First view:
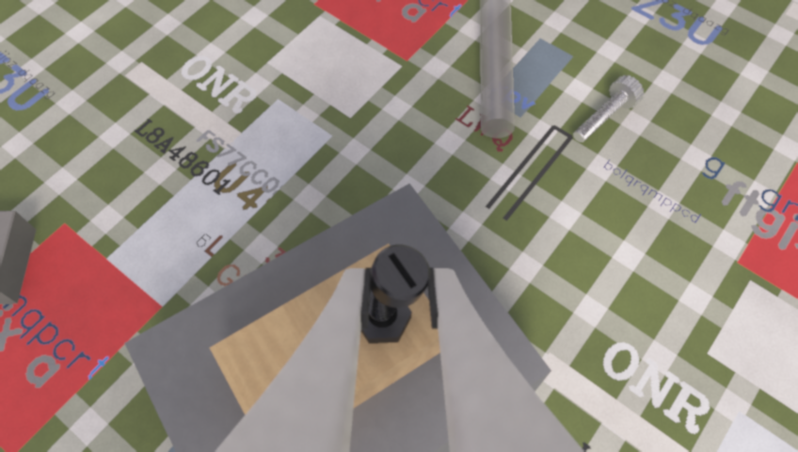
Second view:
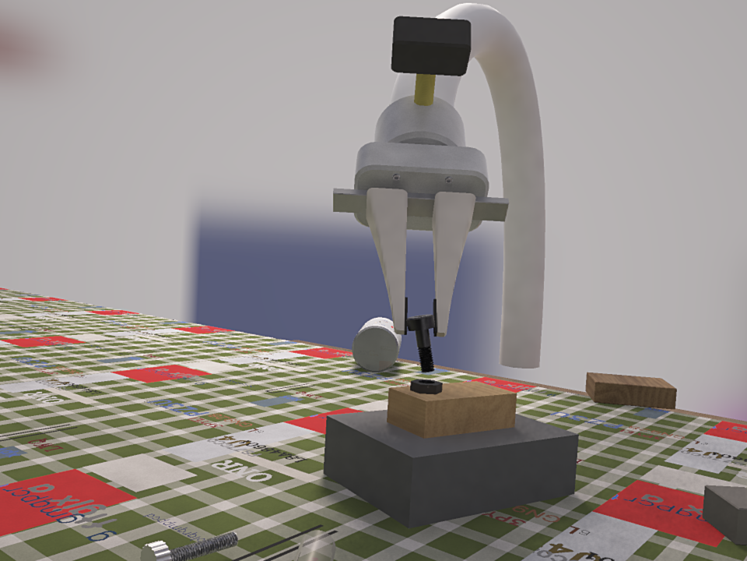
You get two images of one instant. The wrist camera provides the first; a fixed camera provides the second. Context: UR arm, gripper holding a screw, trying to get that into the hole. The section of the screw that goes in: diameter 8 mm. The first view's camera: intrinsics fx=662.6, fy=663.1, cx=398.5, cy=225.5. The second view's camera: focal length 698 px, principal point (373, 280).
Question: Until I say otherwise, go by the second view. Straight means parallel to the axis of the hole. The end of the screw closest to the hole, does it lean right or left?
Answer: It leans right.
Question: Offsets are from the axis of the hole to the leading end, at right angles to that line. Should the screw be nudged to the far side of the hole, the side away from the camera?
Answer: No
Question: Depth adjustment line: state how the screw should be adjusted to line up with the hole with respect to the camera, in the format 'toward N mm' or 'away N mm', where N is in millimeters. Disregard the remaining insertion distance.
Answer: toward 1 mm
